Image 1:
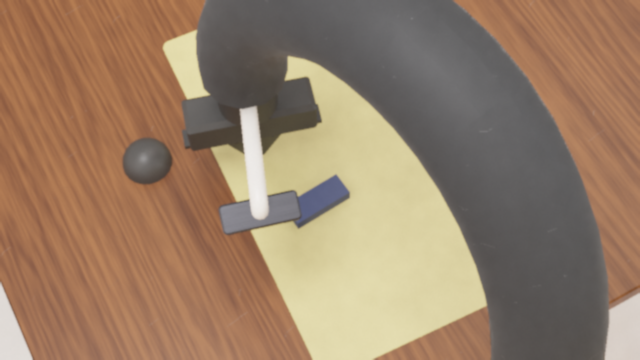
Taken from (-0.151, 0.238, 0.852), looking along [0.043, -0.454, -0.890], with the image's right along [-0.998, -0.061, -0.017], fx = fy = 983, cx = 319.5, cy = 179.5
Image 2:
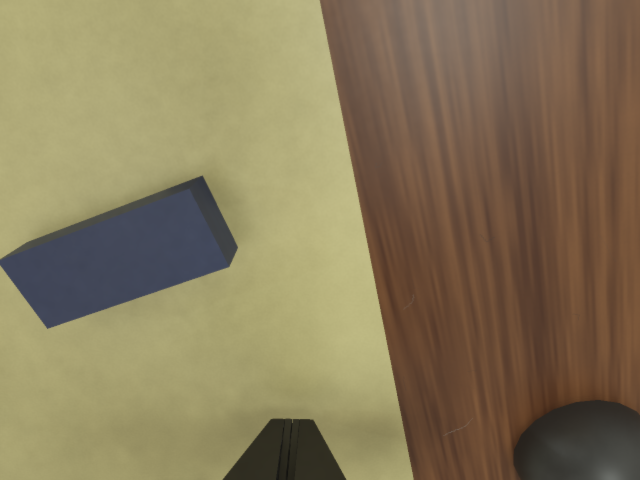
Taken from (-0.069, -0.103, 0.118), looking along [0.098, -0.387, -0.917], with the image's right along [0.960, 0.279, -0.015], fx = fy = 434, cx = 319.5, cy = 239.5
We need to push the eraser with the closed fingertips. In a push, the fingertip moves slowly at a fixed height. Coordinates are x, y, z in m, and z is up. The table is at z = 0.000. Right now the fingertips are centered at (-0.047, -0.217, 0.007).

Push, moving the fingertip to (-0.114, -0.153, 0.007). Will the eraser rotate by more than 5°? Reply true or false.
true

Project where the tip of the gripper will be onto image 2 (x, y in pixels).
(110, 197)

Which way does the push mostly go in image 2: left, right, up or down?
up
